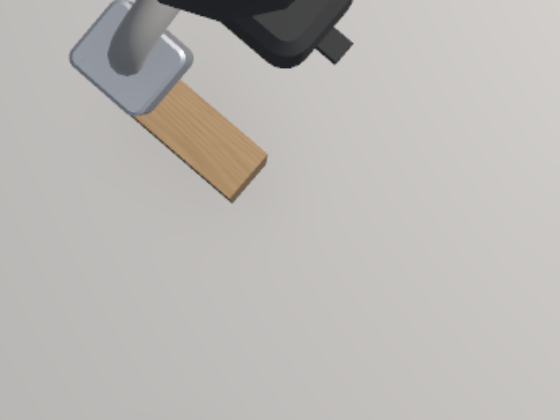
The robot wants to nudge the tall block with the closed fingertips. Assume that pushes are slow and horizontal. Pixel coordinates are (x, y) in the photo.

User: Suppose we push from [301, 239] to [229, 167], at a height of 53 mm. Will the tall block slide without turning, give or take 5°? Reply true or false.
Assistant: true
